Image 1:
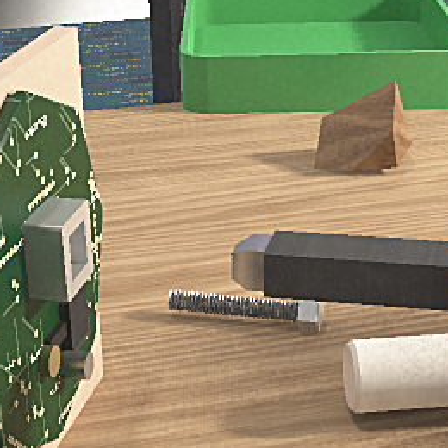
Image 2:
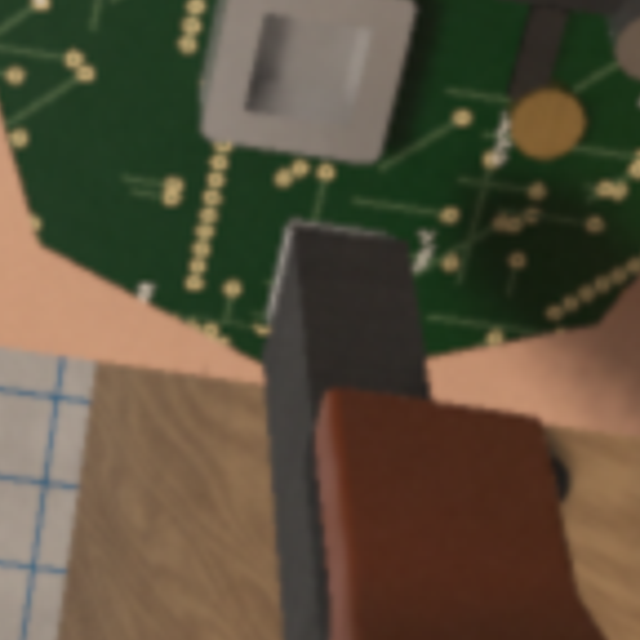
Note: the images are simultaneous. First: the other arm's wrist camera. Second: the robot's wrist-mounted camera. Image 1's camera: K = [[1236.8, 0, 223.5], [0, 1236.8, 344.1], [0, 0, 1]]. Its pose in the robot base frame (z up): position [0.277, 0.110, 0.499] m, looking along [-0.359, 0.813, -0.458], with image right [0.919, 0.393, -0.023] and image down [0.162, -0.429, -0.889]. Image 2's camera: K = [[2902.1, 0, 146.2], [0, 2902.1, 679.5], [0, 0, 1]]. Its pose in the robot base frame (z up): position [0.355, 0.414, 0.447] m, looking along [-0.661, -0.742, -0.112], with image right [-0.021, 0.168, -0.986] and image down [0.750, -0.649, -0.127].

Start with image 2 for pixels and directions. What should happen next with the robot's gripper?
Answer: It's lined up and straight, so slide it straight in.
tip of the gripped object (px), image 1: (234, 260)
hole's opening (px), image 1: (78, 250)
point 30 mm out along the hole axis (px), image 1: (247, 261)
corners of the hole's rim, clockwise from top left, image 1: (84, 219), (87, 262), (72, 281), (68, 236)
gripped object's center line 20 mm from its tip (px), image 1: (352, 268)
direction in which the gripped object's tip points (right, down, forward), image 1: [-0.98, -0.08, 0.21]
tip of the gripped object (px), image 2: (328, 254)
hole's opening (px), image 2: (307, 70)
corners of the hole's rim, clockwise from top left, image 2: (264, 12), (372, 29), (348, 127), (243, 111)
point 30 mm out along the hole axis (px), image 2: (330, 271)
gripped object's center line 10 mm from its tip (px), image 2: (337, 331)
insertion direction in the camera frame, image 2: [-0.01, -0.62, 0.78]
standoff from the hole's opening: 27.7 mm
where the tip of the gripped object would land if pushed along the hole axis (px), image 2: (307, 70)
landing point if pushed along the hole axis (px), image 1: (78, 250)
